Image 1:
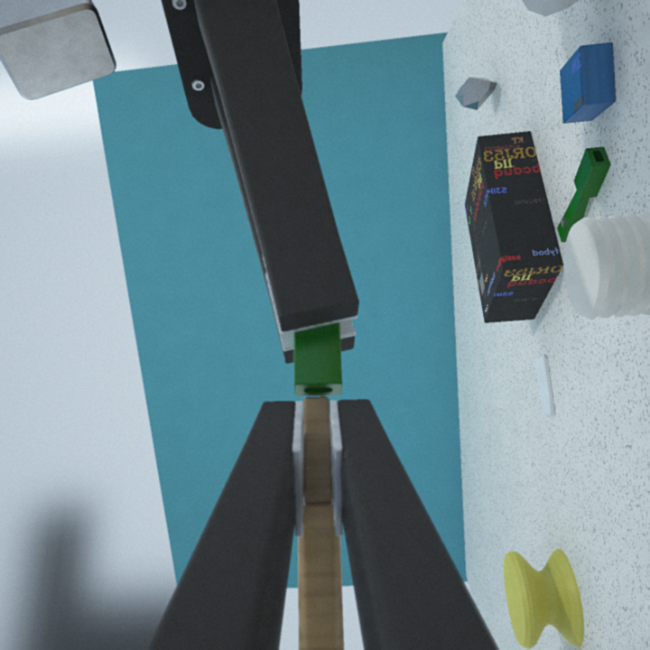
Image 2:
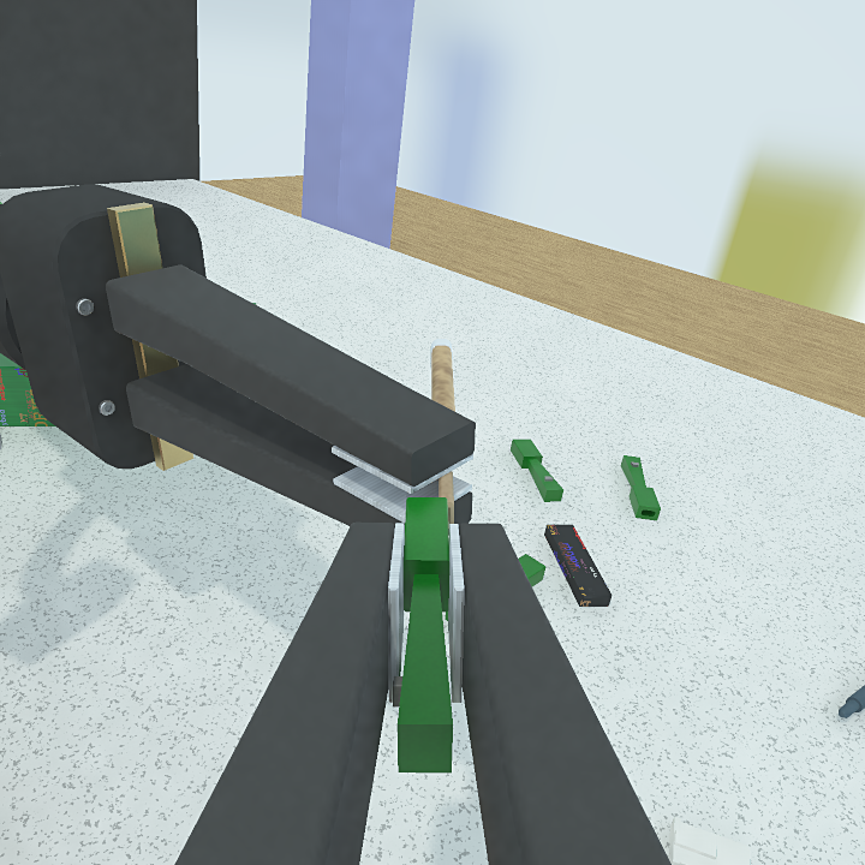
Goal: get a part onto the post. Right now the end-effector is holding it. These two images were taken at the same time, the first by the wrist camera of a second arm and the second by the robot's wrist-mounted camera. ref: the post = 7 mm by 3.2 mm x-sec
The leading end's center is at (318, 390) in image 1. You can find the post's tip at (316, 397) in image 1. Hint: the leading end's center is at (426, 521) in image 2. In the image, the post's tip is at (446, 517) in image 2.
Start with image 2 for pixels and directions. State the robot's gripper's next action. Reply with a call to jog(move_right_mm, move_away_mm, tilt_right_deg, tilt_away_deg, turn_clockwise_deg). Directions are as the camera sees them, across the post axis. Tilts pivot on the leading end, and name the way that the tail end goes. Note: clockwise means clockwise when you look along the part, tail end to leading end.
jog(4.2, -0.4, 0, 0, 0)
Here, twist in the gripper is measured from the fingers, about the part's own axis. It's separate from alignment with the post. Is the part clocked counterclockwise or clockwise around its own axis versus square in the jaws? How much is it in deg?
0 degrees
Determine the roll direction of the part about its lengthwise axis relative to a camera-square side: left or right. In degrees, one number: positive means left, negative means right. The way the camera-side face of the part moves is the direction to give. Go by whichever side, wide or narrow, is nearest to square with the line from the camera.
0
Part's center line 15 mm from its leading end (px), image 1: (317, 338)
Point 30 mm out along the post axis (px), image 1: (314, 300)
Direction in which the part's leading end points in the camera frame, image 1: [0.03, 0.88, -0.47]
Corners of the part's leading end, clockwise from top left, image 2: (406, 496), (447, 496), (446, 544), (406, 544)
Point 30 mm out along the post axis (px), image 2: (449, 614)
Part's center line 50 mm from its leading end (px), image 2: (425, 708)
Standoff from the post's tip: 0 mm
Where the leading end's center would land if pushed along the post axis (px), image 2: (426, 519)
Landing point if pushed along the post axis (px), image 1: (318, 391)
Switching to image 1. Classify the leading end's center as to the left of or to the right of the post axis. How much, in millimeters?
Right, 1 mm
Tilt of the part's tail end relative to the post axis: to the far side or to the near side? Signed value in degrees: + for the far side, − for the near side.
0
